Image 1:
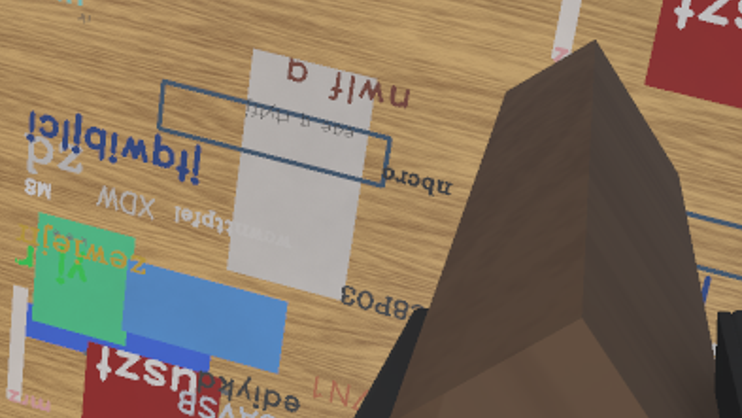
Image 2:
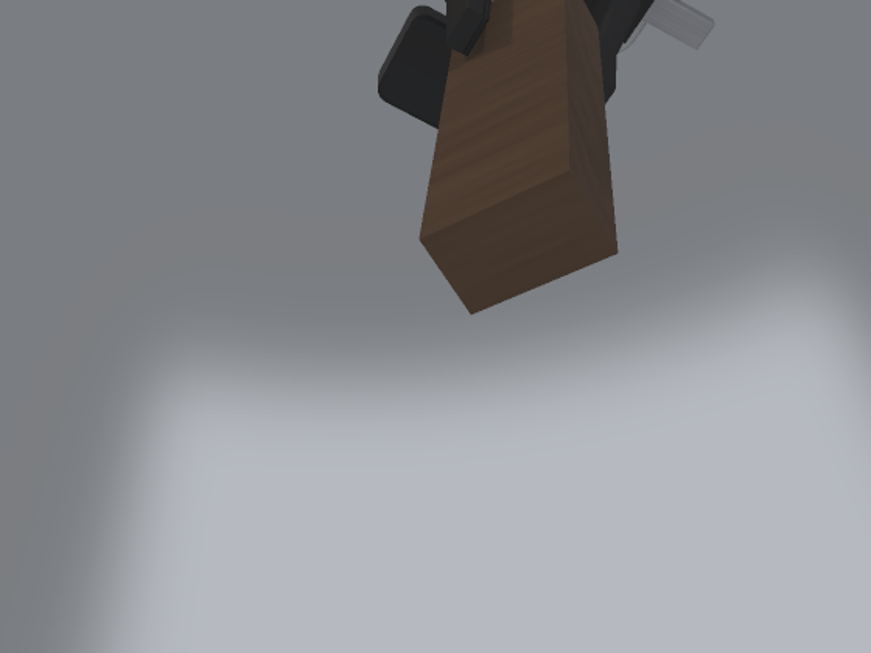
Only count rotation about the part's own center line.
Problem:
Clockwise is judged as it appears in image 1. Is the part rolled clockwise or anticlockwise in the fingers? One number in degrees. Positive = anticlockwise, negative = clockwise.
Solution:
31
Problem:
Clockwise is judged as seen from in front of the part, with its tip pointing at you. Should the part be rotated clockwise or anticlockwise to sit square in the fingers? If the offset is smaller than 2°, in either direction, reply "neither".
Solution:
Anticlockwise
